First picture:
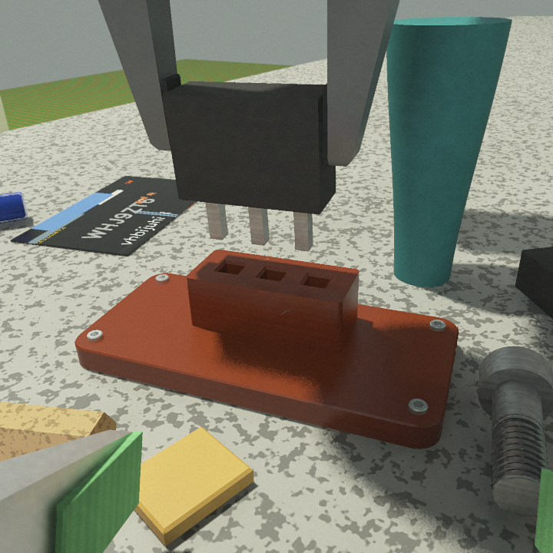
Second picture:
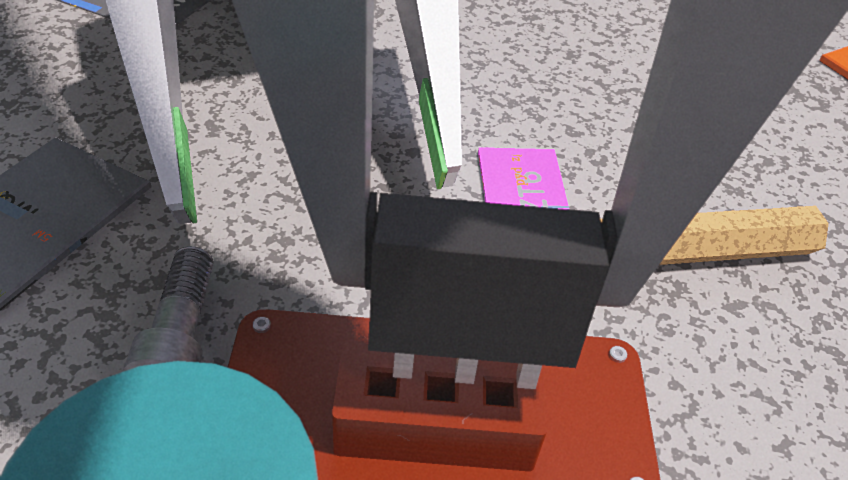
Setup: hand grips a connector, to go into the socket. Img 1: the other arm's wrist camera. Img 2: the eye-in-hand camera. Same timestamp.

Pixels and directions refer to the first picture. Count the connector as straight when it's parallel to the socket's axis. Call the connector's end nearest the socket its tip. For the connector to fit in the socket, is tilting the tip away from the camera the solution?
No
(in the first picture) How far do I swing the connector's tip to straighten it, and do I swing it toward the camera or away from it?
3.4°, toward the camera
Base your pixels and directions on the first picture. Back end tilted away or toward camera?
toward
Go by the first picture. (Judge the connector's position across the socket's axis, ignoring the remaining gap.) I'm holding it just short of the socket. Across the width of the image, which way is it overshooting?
To the left.
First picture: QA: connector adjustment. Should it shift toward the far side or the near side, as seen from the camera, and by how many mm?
Near side, 3.5 mm
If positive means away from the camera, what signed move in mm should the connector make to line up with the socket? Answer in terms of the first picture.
-3.5 mm
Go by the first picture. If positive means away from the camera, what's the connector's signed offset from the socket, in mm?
+3.5 mm
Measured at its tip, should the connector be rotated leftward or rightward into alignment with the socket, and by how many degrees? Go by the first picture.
Leftward, 1.7°
